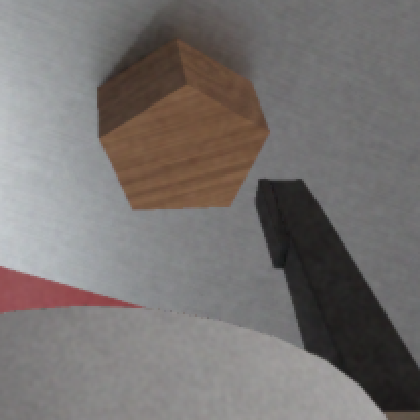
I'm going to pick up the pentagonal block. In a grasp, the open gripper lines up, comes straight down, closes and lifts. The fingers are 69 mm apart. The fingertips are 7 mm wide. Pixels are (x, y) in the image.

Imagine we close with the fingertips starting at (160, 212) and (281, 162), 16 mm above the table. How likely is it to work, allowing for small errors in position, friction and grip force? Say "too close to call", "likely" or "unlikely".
unlikely
